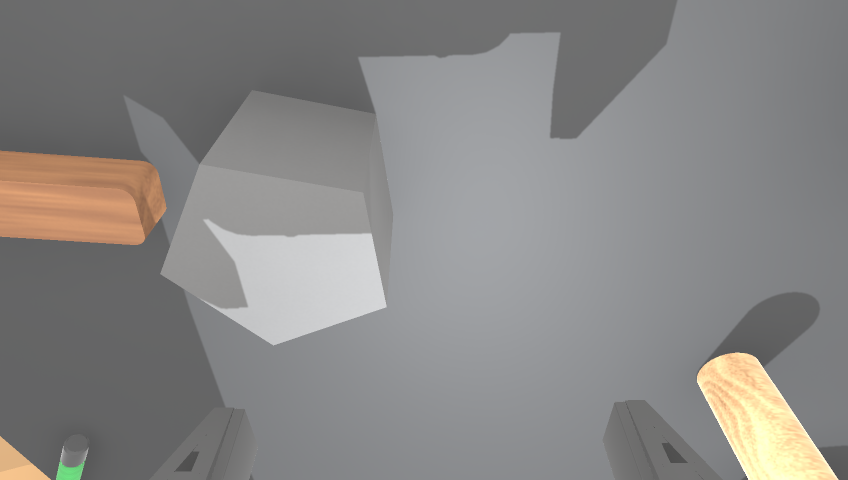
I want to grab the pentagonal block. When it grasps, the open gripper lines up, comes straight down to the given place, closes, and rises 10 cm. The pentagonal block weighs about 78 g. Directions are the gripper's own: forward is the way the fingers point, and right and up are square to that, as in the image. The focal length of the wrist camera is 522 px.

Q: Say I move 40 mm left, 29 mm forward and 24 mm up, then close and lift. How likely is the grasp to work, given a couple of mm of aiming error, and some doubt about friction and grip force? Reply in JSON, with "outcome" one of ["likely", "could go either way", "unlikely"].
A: {"outcome": "could go either way"}

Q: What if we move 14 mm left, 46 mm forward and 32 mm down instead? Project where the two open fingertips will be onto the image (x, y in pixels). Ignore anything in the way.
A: (267, 363) and (507, 359)
